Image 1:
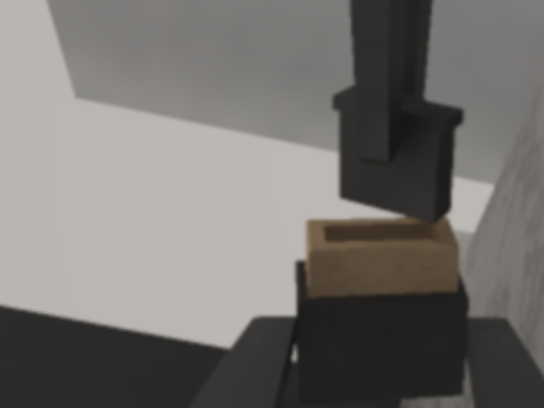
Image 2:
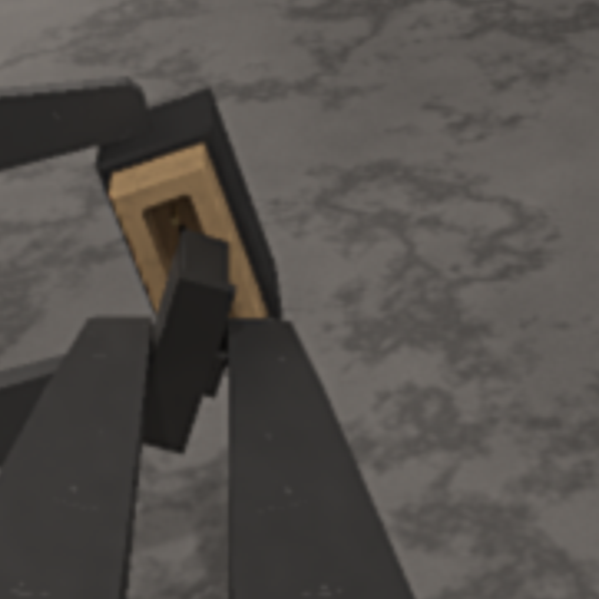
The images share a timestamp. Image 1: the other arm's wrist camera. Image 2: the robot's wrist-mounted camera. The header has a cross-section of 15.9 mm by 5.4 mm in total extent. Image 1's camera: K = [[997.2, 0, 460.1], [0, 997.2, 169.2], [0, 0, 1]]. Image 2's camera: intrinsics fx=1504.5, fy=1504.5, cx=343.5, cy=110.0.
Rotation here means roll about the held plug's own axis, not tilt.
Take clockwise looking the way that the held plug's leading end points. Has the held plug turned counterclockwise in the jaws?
No
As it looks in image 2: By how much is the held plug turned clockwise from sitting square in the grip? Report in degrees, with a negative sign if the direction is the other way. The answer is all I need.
15
